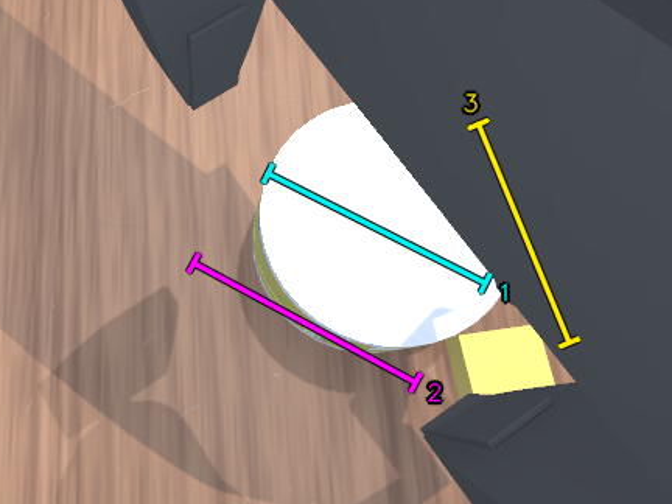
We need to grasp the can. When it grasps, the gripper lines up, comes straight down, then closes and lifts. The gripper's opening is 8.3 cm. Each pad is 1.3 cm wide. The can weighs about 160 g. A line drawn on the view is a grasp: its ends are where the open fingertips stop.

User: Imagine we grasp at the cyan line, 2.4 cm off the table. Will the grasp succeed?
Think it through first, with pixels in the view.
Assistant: Open fingertips: (268, 173) and (485, 283)
Way in: a finger hits the can at (497, 295).
Answer: No
